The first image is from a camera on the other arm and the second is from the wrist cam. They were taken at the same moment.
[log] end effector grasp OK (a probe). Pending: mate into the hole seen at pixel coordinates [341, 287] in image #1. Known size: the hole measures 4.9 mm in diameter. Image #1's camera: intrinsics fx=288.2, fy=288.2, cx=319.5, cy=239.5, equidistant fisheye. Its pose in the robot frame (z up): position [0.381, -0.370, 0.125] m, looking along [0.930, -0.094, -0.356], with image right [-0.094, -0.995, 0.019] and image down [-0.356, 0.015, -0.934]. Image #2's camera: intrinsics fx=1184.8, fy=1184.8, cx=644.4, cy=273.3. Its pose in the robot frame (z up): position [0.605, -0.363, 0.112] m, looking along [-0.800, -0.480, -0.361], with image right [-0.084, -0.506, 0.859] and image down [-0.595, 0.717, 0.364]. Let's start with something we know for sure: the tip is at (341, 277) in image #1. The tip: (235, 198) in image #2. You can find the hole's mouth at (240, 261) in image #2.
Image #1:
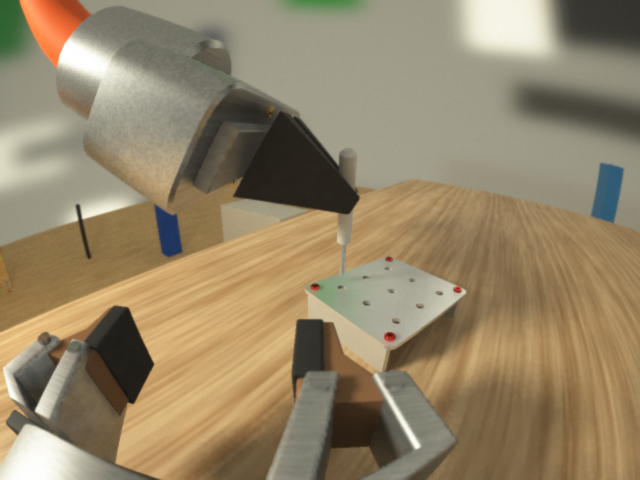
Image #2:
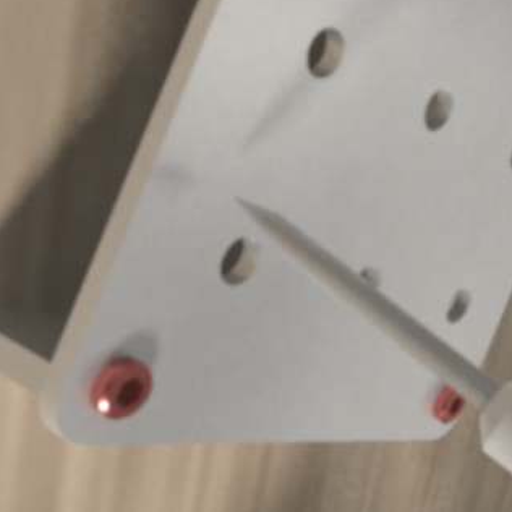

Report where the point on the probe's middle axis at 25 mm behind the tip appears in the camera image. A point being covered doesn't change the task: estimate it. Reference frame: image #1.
(343, 247)
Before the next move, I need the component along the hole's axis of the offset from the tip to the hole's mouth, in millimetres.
2.3
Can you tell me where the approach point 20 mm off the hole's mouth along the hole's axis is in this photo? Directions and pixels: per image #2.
(412, 345)
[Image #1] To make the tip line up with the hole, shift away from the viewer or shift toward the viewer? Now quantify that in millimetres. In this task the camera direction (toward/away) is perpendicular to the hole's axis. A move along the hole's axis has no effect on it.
8.7 mm toward
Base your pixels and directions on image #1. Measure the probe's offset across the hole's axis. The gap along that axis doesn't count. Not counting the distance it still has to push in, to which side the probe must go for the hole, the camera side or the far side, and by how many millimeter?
To the camera side, 8.7 mm.
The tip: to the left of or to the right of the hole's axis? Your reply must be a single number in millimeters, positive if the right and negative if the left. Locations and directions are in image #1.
-0.3
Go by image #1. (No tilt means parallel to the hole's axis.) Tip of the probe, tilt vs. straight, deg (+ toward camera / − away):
-22°
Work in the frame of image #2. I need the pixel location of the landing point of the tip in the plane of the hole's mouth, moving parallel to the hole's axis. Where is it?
(215, 189)
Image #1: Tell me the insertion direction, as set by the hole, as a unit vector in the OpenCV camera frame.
[-0.02, 0.93, 0.36]
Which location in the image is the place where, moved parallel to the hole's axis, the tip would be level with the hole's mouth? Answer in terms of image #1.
(341, 280)
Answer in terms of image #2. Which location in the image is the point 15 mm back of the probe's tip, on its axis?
(371, 304)
